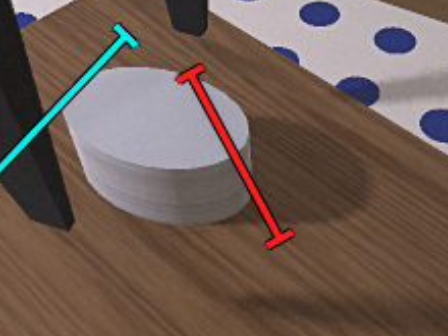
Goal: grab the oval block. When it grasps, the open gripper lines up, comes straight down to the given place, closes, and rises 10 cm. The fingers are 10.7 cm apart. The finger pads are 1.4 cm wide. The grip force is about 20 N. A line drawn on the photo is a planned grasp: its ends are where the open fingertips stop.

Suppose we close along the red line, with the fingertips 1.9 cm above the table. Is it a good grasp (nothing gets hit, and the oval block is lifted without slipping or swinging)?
No
